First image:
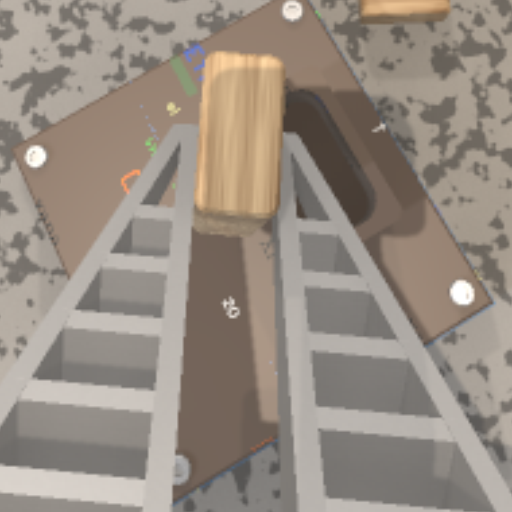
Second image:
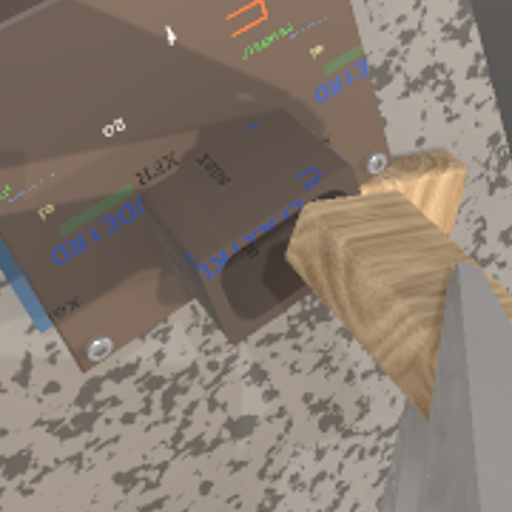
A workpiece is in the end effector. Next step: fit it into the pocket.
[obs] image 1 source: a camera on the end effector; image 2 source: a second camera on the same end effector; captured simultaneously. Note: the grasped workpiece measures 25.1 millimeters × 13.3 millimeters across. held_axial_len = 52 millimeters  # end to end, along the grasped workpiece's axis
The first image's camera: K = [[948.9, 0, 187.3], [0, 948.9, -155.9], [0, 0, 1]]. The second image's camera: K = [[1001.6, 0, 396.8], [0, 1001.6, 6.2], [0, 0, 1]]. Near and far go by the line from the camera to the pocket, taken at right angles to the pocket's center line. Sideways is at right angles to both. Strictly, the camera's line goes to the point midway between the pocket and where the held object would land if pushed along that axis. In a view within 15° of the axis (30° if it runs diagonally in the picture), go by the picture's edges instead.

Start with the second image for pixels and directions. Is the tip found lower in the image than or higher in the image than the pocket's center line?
higher
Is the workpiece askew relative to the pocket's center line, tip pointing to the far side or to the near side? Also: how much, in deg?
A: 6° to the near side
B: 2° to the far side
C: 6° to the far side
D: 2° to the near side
A
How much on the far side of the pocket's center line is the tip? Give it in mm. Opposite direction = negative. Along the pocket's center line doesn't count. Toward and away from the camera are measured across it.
-13.5
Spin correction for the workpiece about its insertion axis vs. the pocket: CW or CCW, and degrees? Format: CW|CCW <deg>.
CCW 33
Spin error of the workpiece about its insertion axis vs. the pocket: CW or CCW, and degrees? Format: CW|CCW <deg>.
CW 33
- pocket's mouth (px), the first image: (309, 165)
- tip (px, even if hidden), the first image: (227, 170)
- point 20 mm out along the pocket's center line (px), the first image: (312, 158)
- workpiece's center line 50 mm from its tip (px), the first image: (240, 133)
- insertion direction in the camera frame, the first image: [0.09, 0.38, 0.92]
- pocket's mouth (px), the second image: (292, 254)
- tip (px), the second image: (343, 223)
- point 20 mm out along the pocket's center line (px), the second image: (345, 311)
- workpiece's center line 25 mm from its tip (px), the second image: (425, 307)
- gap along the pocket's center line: 15.8 mm
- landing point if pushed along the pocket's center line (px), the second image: (300, 182)
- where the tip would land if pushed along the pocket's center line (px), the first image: (230, 175)
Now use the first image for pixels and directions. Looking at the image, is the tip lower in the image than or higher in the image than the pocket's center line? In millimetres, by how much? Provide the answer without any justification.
lower, 1.9 mm
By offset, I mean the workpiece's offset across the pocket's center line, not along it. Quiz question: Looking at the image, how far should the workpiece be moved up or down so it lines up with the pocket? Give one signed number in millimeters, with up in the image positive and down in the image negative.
+1.9 mm
